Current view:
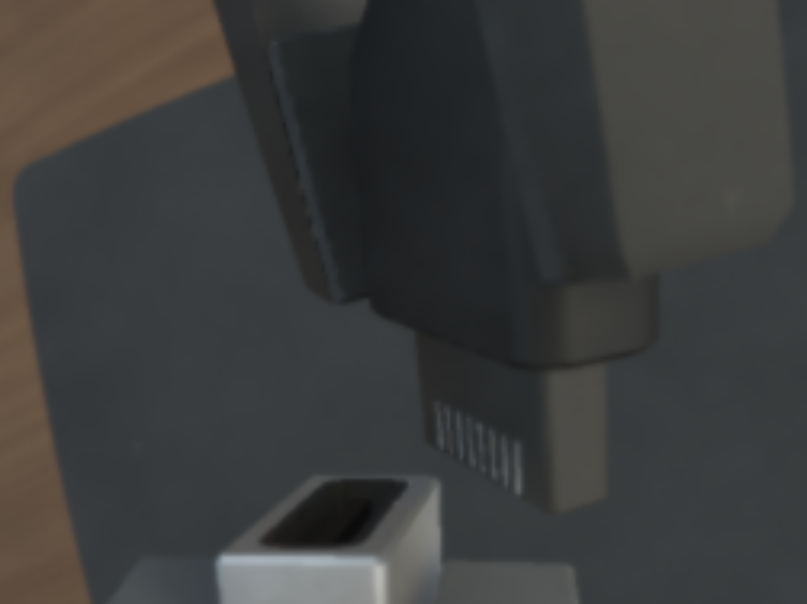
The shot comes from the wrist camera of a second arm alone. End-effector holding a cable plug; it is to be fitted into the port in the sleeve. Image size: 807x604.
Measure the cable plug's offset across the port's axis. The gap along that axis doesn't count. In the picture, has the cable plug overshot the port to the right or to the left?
It has overshot to the right.
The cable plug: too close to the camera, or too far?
Too close
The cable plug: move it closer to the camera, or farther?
Farther
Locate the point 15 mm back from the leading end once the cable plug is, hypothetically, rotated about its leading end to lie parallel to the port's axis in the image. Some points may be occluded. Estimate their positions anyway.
(513, 244)
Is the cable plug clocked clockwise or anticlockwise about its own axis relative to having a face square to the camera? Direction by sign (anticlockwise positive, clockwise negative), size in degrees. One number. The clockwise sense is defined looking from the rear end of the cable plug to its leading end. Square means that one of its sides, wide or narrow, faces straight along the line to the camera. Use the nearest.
+30.0
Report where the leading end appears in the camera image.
(509, 467)
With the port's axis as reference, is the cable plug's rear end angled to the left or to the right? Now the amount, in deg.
left, 5.0°
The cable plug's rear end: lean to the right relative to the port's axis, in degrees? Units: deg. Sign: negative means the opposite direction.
-5.0
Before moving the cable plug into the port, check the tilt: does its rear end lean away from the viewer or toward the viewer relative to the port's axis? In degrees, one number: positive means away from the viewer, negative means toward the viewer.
-10.2
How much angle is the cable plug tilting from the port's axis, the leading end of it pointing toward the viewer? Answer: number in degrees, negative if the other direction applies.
-10.2
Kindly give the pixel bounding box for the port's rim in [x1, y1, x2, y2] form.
[268, 482, 400, 545]
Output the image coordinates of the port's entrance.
(341, 509)
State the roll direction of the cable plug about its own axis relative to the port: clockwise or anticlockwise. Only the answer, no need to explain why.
anticlockwise
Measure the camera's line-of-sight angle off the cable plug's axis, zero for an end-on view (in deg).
67.8°
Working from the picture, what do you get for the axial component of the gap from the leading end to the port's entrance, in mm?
3.2 mm
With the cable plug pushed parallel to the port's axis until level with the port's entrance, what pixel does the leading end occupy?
(509, 512)
